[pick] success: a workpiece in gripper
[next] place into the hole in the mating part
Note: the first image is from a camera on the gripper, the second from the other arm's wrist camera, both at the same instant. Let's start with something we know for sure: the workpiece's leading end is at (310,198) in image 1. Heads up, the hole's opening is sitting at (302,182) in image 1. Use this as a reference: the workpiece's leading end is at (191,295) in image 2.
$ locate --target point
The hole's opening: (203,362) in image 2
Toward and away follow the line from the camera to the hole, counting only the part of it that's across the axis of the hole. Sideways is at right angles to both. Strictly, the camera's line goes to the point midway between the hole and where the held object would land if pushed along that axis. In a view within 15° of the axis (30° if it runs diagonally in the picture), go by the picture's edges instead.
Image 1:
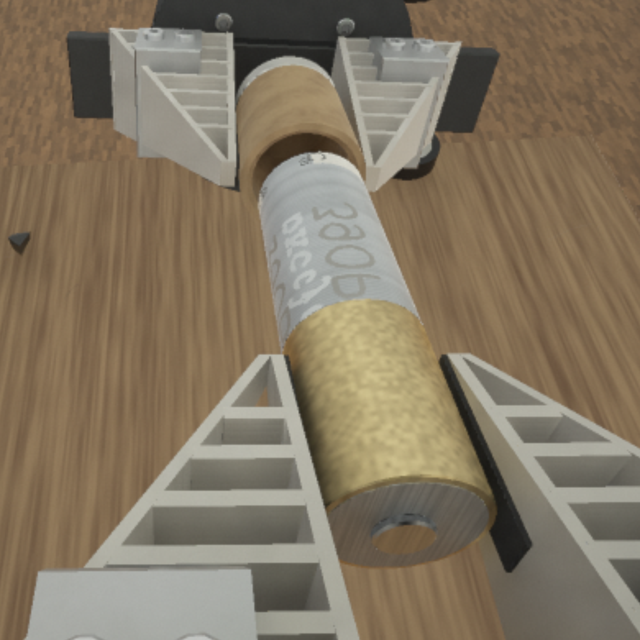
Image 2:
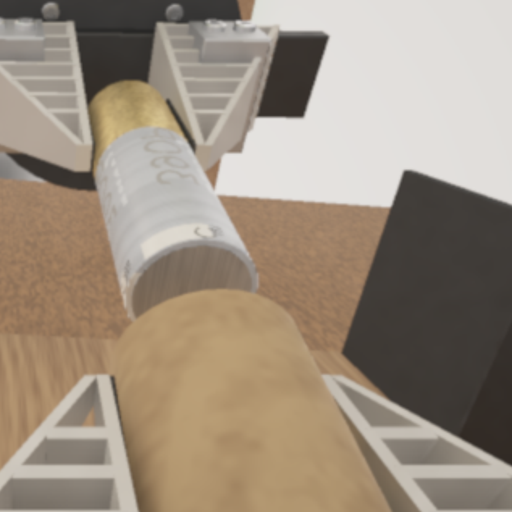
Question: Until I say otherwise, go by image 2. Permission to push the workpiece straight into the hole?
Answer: Not yet. Move the workpiece 1.3 mm left and 2.7 mm to the far side. Then slide it straight in.
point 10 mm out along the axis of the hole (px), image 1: (308,206)
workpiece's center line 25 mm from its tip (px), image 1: (332,278)
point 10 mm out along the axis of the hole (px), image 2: (189,317)
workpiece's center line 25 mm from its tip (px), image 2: (160,215)
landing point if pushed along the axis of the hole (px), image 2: (208,347)
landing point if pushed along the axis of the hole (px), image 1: (303,169)
